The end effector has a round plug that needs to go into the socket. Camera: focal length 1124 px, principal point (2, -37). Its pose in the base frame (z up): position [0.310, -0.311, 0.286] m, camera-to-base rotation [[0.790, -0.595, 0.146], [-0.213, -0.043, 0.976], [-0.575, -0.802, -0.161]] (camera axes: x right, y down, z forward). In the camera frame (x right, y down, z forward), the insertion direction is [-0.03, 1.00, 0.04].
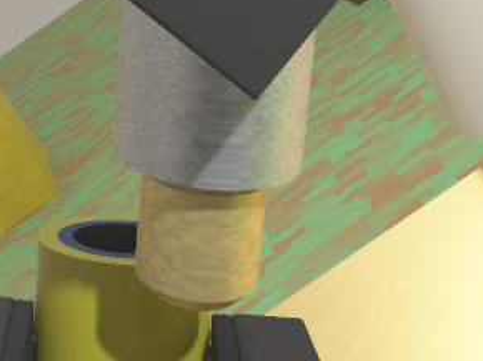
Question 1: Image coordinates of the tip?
(194, 289)
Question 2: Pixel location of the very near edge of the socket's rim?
(122, 253)
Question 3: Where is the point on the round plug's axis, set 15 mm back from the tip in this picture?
(206, 144)
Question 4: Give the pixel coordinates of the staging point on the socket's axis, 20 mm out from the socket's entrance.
(131, 66)
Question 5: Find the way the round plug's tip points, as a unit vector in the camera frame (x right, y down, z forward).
[-0.05, 0.98, 0.19]
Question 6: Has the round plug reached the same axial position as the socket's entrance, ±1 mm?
Yes
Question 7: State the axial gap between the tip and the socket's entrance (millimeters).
0.8
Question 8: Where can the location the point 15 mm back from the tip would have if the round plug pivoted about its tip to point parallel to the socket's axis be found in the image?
(200, 137)
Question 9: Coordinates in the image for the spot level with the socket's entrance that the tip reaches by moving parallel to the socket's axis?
(194, 297)
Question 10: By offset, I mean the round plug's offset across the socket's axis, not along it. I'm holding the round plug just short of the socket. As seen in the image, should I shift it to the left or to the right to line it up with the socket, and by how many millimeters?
To the left, 7.5 mm
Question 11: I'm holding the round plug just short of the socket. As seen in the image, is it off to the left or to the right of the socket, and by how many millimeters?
To the right, 7.5 mm
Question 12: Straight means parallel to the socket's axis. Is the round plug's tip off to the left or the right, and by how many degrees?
The left, 2°
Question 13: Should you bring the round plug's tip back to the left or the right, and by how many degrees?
The right, 2°
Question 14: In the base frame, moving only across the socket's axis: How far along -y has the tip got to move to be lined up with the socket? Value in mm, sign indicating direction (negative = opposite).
-20.6
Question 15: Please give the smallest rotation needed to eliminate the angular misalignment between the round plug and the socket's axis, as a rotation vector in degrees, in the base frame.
[-7, 1, 5]
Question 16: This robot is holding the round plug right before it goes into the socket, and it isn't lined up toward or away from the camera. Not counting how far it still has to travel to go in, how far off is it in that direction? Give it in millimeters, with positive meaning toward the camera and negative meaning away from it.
+19.1 mm
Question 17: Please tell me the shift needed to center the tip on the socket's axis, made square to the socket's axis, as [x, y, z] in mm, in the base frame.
[-0.2, 20.6, 0.1]
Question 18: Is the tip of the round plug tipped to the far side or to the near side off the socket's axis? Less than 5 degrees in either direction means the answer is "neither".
Far side
